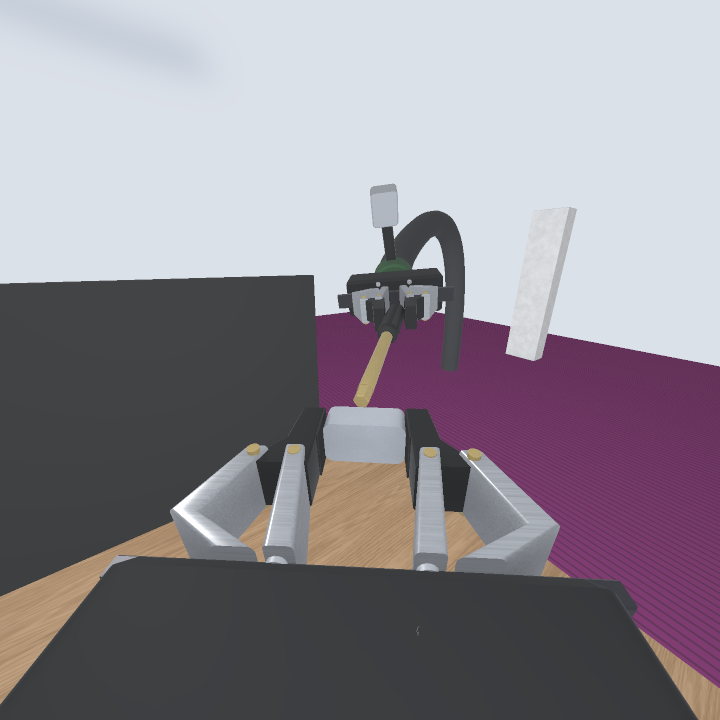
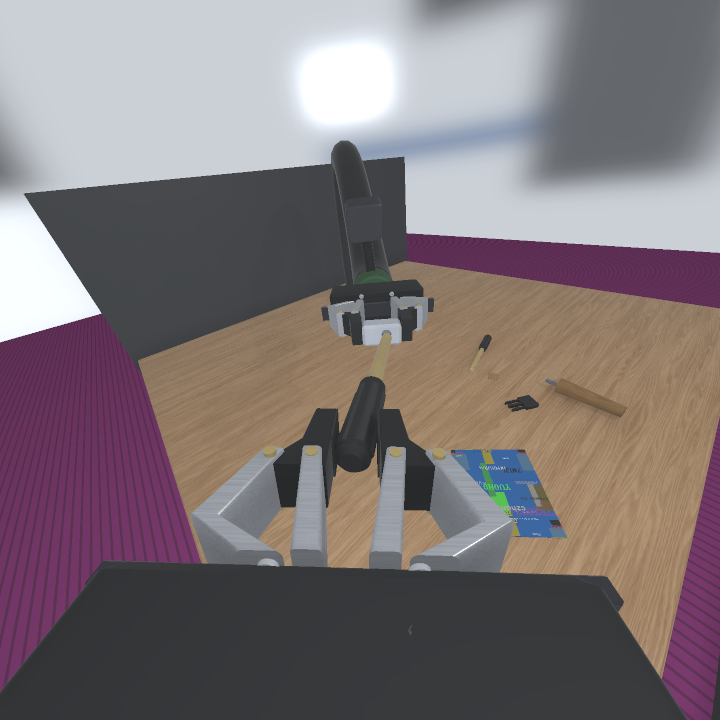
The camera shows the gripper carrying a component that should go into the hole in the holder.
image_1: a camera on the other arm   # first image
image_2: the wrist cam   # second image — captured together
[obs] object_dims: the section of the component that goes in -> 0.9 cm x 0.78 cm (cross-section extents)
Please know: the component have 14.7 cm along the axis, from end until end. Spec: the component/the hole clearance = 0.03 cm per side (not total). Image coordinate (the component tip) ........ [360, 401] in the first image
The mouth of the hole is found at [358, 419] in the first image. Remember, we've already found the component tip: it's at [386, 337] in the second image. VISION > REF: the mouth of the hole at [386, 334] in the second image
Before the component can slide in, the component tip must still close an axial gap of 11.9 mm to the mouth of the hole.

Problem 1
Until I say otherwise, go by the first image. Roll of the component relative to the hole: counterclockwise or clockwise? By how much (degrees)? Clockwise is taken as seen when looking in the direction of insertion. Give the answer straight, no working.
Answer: clockwise, 3.9 deg
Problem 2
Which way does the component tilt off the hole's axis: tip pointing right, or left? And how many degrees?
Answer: left, 7.6 deg
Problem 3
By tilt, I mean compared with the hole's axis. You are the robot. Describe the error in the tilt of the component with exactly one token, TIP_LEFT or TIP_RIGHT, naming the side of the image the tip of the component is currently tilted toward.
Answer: TIP_LEFT
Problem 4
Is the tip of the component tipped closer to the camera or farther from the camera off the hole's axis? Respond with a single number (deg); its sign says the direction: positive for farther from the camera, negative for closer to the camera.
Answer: 5.6
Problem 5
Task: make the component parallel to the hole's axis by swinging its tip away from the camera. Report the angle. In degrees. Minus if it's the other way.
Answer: -5.6
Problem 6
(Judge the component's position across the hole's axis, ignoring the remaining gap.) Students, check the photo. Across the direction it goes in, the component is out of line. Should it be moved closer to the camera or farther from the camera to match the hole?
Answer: Farther
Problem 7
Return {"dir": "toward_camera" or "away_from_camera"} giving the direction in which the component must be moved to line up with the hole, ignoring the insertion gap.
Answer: {"dir": "away_from_camera"}
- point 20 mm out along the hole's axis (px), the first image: [362, 397]
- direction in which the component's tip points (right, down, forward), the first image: [-0.24, 0.47, -0.85]
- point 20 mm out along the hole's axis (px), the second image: [387, 343]
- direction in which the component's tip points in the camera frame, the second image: [0.18, -0.41, 0.89]
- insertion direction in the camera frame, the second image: [0.03, -0.47, 0.88]
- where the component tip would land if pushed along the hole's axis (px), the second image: [386, 331]
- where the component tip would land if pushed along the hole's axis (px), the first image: [358, 415]
